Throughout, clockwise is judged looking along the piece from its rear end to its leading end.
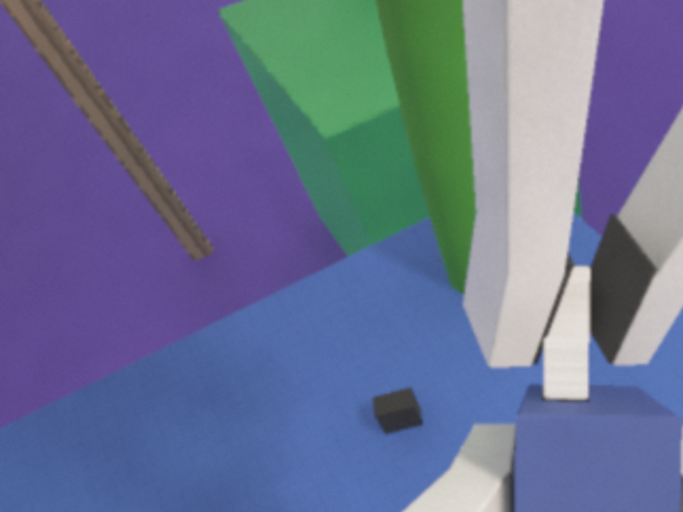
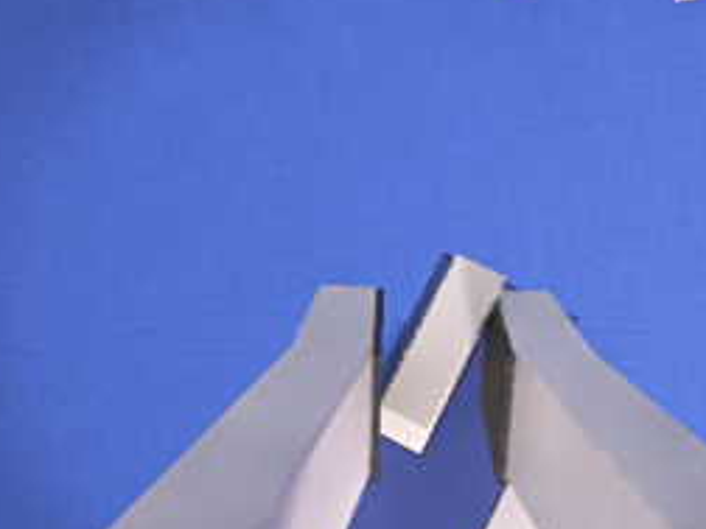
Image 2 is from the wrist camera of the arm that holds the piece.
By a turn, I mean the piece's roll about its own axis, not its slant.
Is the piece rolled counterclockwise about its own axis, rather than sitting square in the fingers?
No
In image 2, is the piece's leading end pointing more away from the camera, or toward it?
Away
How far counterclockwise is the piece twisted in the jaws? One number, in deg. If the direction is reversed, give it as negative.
-26.5
